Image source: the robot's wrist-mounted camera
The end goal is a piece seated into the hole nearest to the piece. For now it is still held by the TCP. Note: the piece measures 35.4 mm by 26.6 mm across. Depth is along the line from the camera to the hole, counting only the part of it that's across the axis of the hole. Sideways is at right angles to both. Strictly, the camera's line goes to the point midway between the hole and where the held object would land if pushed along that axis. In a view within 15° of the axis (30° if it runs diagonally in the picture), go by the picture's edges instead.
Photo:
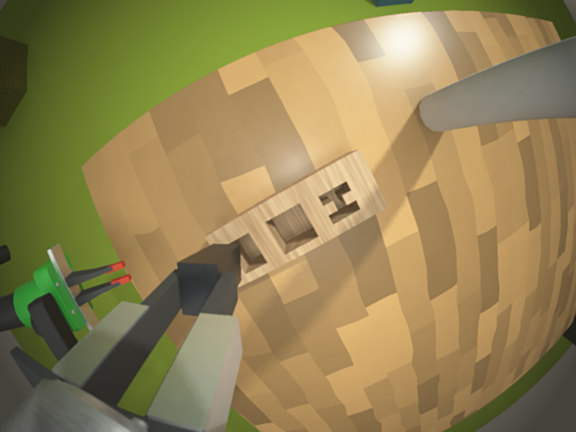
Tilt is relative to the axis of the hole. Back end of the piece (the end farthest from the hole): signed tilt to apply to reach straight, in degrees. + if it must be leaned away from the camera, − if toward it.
9.8°

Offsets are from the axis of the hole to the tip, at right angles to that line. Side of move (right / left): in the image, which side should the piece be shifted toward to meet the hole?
Right

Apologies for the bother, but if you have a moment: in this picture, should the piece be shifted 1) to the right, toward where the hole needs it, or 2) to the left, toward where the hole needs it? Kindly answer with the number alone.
1

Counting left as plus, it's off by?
13 mm

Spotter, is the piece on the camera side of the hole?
No

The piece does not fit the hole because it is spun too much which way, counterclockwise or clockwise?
clockwise
